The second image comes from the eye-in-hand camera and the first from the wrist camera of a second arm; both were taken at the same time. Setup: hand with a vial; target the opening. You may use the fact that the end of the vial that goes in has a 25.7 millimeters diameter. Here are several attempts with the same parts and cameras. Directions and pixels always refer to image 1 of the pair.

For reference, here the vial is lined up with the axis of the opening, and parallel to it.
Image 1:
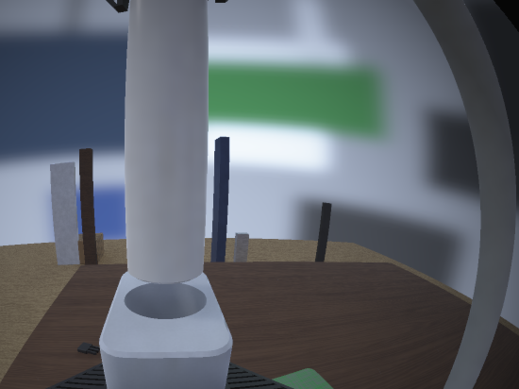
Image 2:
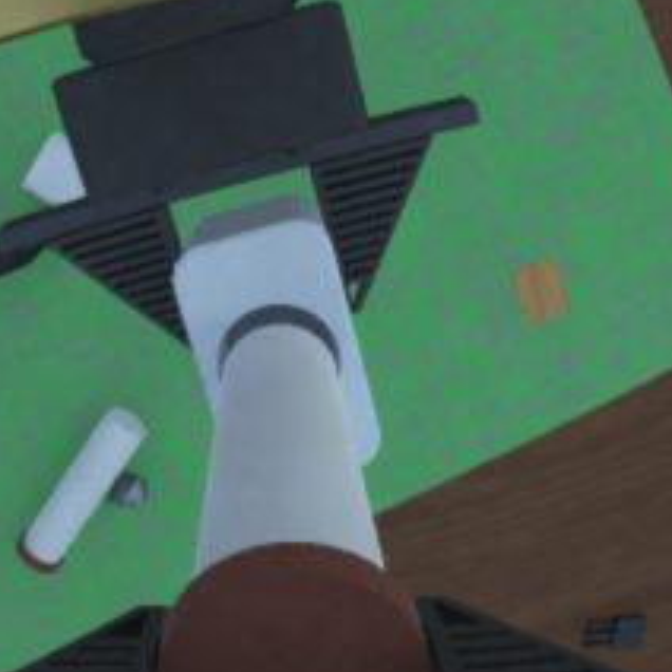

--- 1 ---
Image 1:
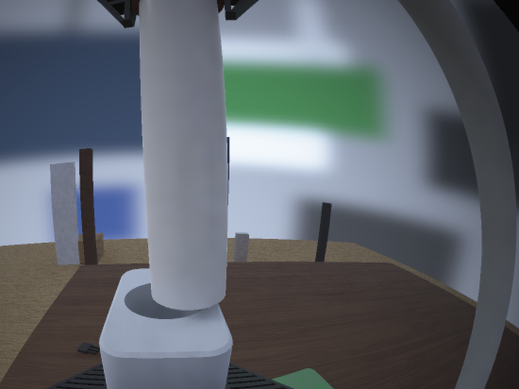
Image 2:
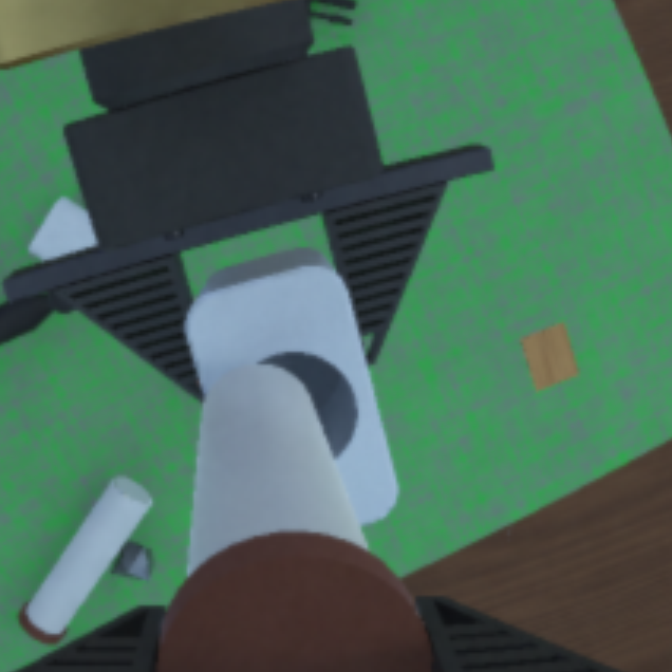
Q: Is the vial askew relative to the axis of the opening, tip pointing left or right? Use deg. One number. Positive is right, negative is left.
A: 3
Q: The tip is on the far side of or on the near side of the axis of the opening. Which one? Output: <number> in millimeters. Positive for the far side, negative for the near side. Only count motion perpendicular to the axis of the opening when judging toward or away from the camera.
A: -1.5
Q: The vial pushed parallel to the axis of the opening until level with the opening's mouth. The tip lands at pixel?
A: [188, 300]
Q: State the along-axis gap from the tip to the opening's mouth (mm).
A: 2.2 mm

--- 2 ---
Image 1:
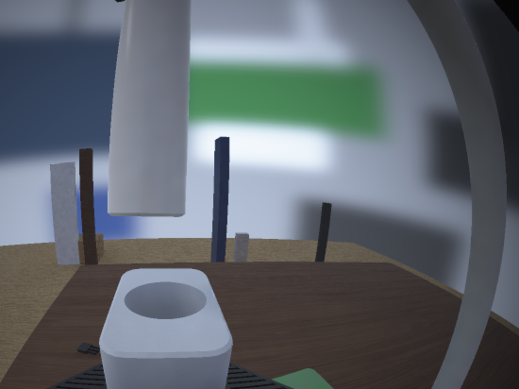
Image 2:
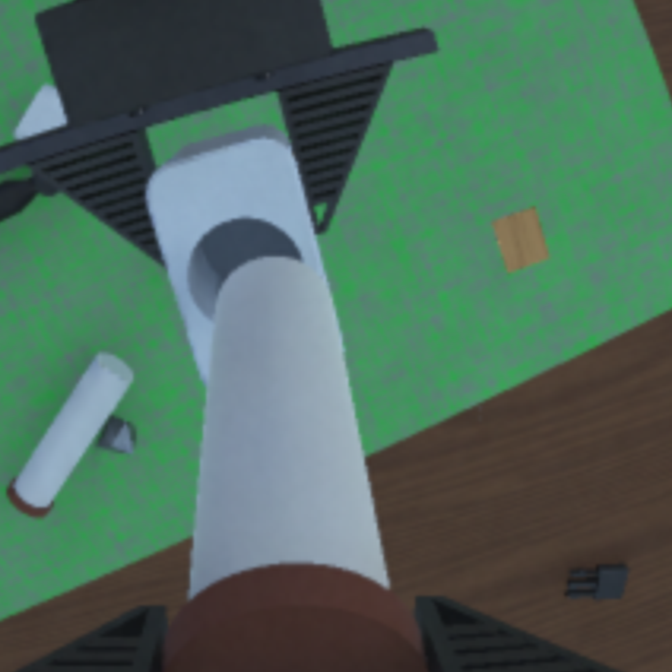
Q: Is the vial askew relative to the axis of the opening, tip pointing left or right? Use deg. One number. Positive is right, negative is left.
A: -2
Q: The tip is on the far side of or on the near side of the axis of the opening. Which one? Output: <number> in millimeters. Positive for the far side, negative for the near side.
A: 2.7
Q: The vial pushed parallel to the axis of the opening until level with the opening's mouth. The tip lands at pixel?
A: [147, 294]
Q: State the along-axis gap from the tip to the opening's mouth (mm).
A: 28.9 mm
